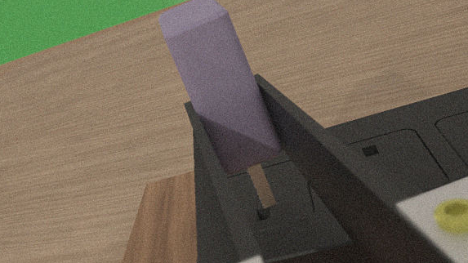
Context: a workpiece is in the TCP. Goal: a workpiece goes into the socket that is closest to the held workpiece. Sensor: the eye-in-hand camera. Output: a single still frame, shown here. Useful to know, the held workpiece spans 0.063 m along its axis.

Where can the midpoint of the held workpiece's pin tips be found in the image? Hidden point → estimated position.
(260, 186)
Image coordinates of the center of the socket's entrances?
(261, 196)
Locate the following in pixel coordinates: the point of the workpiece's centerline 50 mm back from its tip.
(203, 49)
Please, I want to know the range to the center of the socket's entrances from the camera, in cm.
20.6 cm
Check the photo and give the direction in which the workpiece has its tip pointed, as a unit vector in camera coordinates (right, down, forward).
[0.40, 0.90, 0.18]
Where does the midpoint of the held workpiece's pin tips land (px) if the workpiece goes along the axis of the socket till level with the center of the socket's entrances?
(268, 206)
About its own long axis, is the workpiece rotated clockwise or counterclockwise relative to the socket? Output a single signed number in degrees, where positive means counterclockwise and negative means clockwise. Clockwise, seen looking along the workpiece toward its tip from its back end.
11
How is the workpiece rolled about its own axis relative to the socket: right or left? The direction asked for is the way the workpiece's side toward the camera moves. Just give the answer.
right
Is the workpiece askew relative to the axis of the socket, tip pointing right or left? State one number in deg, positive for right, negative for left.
1
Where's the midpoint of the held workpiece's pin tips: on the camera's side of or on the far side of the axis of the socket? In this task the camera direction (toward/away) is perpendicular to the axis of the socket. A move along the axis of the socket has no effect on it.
camera's side
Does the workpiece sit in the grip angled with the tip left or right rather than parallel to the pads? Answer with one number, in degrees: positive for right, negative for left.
1
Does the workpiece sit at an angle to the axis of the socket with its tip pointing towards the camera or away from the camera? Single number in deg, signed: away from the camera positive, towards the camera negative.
0
